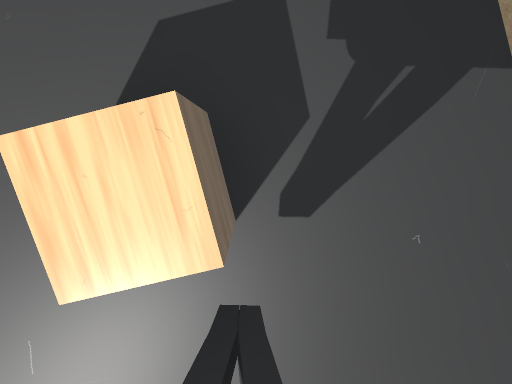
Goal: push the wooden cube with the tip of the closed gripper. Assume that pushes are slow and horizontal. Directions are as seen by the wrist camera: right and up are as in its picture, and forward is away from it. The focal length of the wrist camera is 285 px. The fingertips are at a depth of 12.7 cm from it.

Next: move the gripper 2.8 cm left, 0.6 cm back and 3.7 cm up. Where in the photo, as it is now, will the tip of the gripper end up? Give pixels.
(173, 238)

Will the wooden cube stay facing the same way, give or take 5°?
Yes
